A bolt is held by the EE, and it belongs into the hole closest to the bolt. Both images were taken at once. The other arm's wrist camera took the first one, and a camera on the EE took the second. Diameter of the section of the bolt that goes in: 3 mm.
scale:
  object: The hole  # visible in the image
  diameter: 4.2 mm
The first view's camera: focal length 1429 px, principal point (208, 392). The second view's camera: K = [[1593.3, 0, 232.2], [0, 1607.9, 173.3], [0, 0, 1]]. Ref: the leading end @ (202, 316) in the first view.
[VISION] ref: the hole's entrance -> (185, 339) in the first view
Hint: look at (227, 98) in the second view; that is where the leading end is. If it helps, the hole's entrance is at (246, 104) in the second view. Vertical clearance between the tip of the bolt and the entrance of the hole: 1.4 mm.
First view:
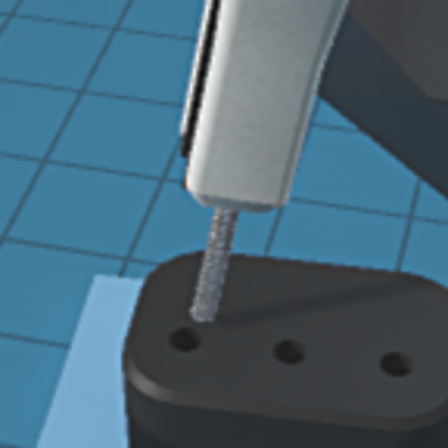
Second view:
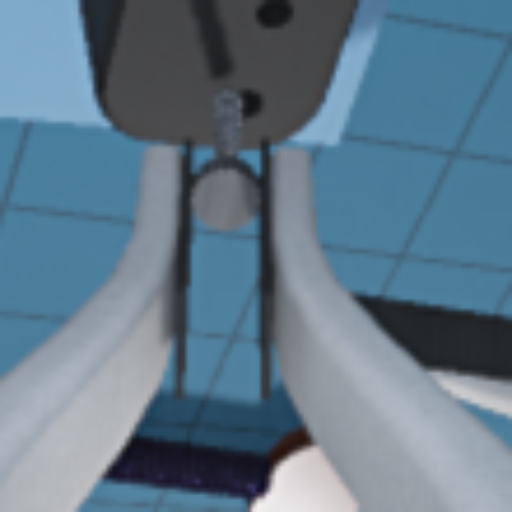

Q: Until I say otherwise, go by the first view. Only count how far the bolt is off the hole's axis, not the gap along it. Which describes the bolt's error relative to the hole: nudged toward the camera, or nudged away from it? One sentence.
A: It's nudged away from the camera.
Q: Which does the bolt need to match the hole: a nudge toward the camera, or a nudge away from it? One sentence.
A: It needs a nudge toward the camera.
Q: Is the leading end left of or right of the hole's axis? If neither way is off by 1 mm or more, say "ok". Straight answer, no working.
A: right
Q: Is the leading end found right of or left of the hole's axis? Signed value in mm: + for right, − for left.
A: 2.2
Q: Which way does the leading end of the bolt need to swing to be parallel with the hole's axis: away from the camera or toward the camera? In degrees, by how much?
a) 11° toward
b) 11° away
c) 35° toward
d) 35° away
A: b
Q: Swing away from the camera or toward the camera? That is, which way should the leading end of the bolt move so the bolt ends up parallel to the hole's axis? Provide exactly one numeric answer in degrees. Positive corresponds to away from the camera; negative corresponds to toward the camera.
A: 11
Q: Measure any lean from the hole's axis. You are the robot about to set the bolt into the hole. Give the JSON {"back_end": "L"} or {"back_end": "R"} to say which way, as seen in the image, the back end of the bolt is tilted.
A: {"back_end": "R"}
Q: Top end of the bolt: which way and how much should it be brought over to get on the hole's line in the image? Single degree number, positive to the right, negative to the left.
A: -12°
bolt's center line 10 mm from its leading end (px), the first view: (219, 247)
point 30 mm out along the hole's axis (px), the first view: (180, 140)
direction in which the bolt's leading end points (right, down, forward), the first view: [-0.19, 0.80, 0.57]
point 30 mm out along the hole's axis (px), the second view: (299, 288)
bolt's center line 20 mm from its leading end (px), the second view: (226, 185)
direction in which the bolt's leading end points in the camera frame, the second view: [0.01, -0.48, 0.88]
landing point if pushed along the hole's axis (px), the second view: (225, 91)
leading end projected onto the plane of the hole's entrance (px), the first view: (203, 324)
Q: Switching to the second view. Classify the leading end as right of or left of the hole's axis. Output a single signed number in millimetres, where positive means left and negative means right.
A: 1.8
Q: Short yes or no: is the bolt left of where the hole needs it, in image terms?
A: Yes
